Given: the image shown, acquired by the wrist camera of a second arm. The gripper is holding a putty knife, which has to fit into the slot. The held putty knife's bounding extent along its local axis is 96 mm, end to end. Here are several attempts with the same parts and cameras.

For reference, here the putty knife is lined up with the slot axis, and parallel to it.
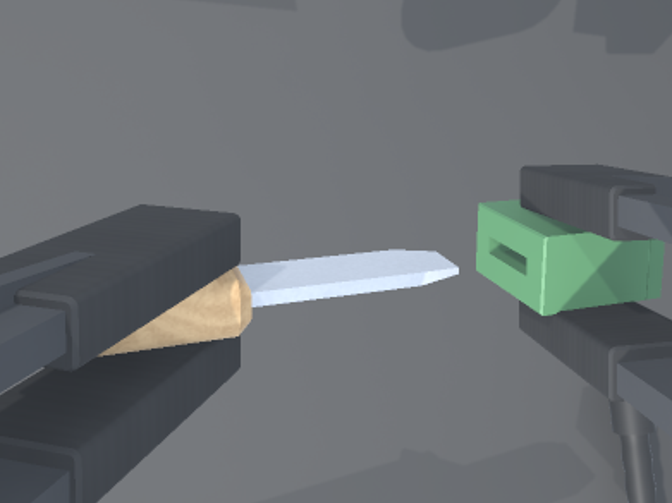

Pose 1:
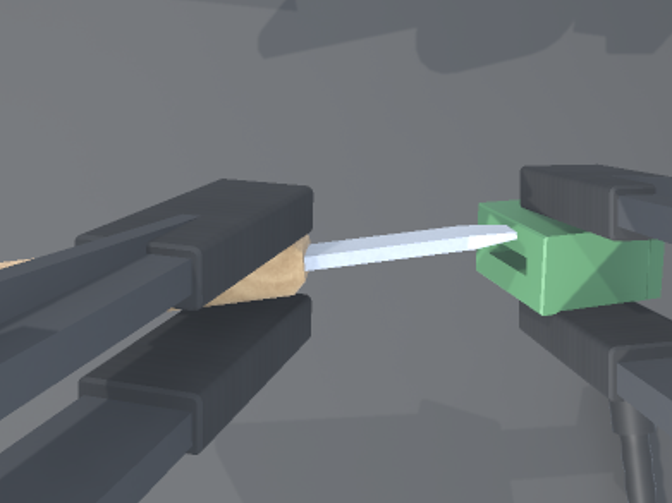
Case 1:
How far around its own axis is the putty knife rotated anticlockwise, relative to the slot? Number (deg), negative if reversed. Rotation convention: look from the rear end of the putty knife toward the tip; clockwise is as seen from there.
+9
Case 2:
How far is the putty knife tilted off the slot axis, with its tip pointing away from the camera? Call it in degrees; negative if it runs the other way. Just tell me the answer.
-19
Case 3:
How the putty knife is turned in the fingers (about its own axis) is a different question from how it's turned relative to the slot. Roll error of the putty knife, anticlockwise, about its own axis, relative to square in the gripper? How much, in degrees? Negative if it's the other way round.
+8
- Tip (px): (511, 231)
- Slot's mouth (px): (506, 255)

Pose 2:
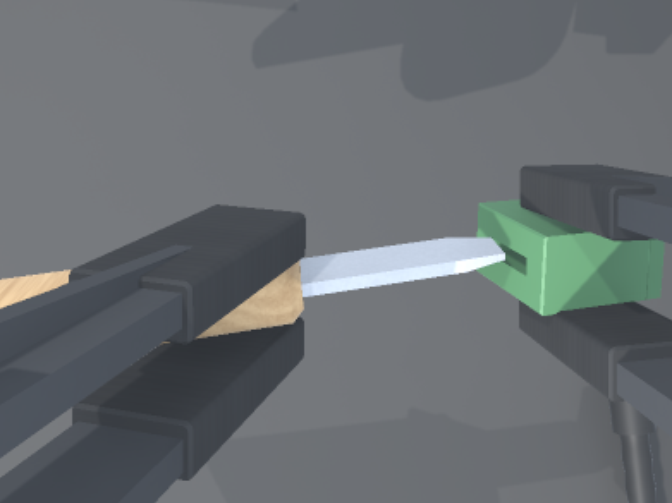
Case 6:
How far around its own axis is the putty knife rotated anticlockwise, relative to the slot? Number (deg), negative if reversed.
0
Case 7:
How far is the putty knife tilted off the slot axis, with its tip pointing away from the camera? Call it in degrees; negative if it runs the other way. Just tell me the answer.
-15
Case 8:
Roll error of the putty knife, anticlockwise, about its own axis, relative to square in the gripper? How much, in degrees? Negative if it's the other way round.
-1
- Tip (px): (498, 248)
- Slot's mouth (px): (506, 255)

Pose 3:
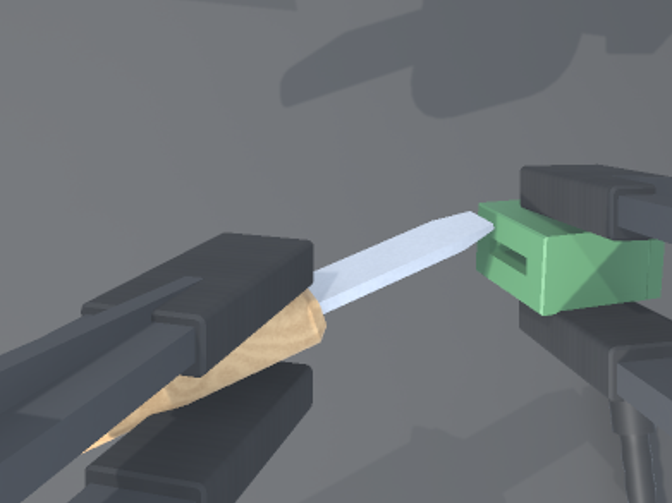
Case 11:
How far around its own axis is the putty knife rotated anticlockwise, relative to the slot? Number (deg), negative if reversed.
0
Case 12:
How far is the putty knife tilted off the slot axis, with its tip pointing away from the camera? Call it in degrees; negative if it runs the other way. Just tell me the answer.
-6
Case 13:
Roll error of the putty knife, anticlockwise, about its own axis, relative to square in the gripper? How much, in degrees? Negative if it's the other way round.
-2
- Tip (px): (482, 219)
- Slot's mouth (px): (506, 255)

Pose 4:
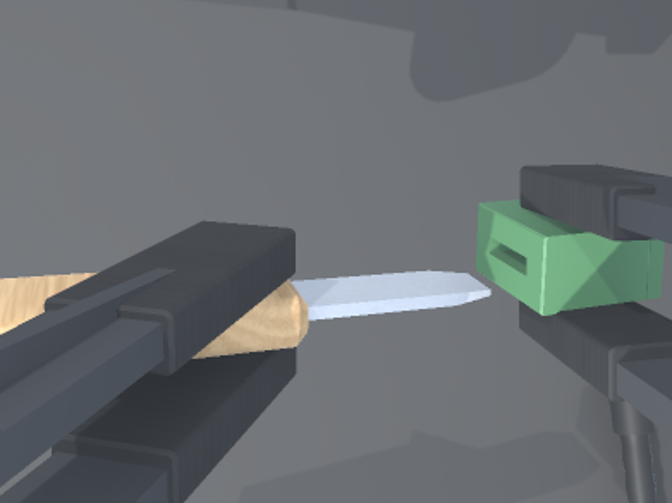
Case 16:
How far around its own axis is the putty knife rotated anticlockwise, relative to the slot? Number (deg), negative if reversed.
0
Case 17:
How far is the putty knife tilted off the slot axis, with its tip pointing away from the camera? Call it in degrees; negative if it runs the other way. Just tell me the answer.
+1
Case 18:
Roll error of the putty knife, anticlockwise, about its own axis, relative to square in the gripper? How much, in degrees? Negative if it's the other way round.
0
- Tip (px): (478, 284)
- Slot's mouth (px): (506, 255)

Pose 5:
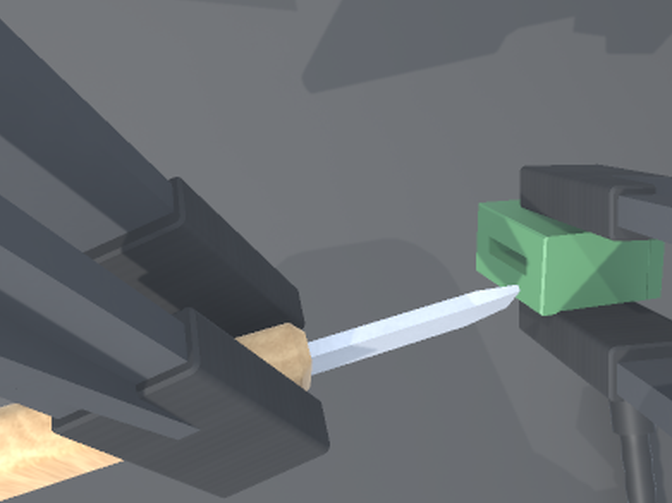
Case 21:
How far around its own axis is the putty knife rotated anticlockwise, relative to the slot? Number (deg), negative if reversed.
+39
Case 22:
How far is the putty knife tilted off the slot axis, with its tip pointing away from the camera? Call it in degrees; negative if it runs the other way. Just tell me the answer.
-9
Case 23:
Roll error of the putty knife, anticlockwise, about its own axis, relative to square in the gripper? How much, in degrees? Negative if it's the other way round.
-14
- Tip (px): (512, 296)
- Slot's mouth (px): (506, 255)

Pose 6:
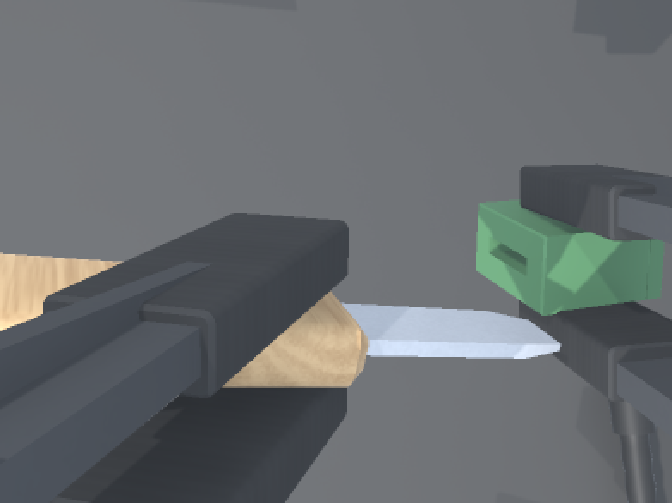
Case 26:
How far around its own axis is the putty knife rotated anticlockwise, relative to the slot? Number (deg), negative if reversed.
-2
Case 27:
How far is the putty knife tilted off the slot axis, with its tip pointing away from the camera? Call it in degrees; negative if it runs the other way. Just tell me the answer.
+7
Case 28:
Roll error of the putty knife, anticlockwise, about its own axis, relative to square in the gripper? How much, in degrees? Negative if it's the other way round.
-4
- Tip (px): (543, 335)
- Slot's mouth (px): (506, 255)

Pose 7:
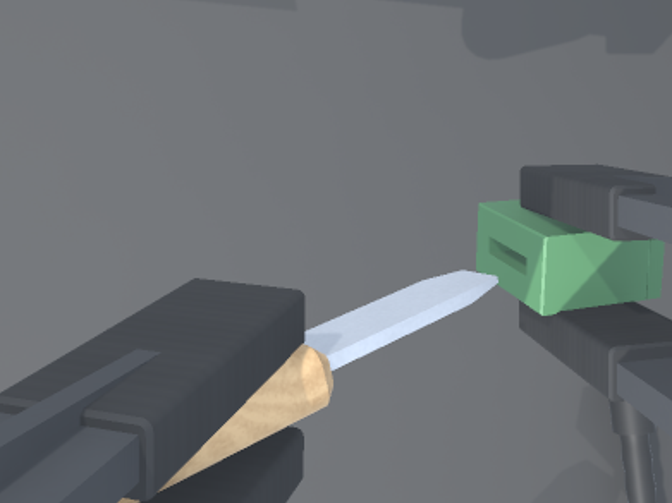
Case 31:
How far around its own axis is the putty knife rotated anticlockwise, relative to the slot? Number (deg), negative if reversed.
+9
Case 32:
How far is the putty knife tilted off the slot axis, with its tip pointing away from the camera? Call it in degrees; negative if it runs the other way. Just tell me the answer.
+10
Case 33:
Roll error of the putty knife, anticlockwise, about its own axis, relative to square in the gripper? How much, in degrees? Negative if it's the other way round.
+10
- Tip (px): (479, 276)
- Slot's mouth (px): (506, 255)
